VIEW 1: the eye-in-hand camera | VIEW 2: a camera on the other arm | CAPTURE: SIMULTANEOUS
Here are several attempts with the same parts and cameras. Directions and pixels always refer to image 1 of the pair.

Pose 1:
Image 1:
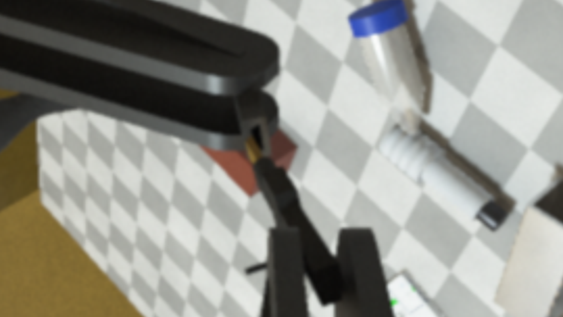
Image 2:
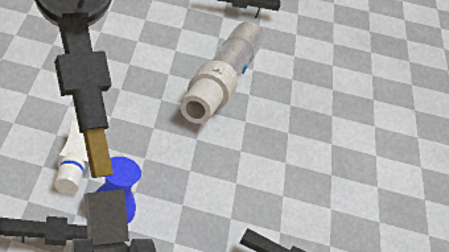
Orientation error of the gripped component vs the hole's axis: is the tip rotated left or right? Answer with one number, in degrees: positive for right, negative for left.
-7.5
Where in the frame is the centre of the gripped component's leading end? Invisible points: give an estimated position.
(250, 148)
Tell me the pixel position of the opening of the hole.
(257, 138)
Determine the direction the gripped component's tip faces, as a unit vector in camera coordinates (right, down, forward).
[-0.21, -0.45, 0.86]

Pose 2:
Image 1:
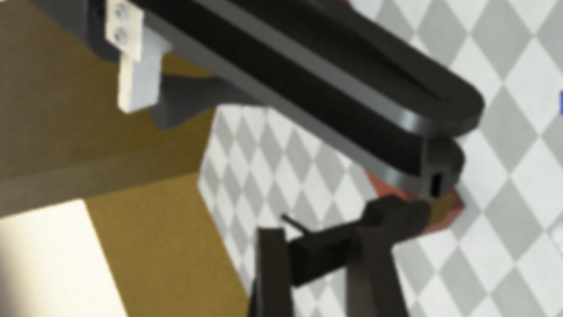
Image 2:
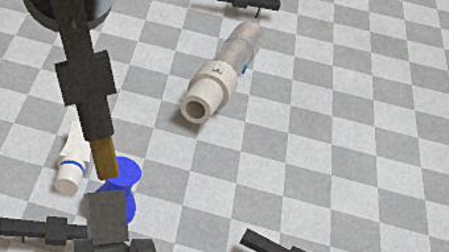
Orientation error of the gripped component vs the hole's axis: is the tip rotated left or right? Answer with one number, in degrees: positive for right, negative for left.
27.0
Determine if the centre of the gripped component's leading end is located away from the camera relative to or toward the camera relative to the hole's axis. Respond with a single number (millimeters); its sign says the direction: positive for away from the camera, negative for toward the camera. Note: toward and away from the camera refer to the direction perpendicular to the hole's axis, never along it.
2.9
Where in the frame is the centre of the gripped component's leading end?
(447, 206)
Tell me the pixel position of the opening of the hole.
(435, 185)
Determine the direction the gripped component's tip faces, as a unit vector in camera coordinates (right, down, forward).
[0.64, -0.17, 0.75]

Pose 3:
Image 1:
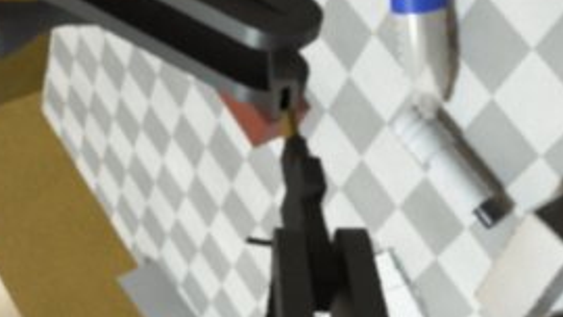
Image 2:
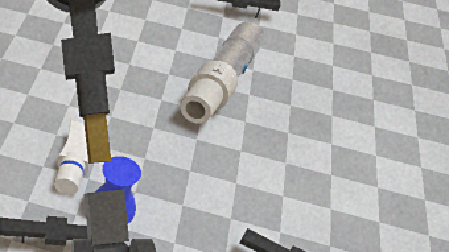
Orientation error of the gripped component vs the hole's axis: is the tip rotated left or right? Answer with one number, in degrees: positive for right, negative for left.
-2.5
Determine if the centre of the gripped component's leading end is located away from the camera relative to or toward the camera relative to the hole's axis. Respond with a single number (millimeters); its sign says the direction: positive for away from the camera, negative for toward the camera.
-0.3
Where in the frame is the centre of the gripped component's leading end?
(287, 117)
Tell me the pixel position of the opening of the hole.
(285, 99)
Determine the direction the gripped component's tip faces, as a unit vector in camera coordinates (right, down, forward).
[-0.05, -0.60, 0.80]

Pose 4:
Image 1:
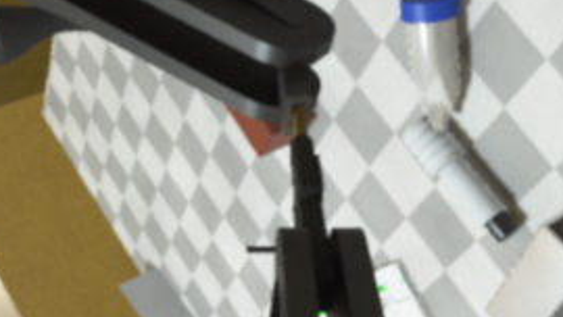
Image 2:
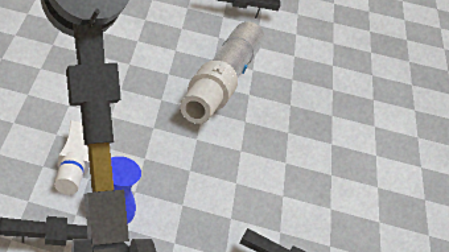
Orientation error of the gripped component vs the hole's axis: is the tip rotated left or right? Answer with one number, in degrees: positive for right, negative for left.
0.0
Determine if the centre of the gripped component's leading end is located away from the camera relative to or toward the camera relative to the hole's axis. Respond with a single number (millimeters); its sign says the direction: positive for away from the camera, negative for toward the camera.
0.0
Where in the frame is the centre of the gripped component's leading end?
(297, 116)
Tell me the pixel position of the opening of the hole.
(297, 116)
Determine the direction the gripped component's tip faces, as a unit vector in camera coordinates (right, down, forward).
[-0.01, -0.61, 0.79]

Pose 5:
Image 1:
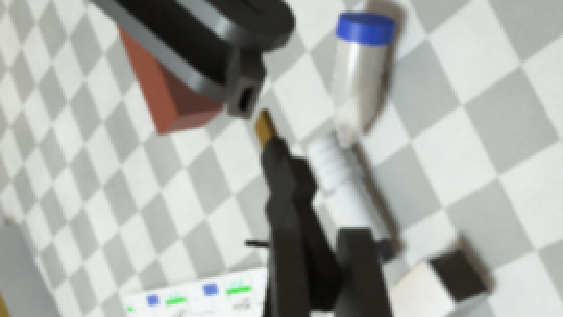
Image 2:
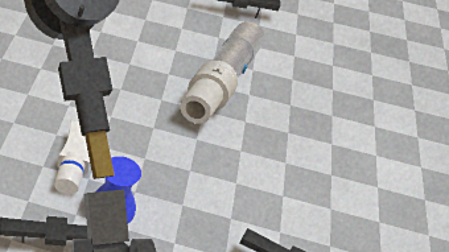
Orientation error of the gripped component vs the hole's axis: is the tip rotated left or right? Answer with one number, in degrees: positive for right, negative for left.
-9.4
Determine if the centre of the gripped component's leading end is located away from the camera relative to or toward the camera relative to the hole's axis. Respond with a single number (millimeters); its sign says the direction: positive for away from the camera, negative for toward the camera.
2.8
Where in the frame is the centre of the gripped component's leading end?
(260, 119)
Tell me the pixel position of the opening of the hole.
(245, 99)
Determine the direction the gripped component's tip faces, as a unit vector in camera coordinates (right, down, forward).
[-0.17, -0.59, 0.79]
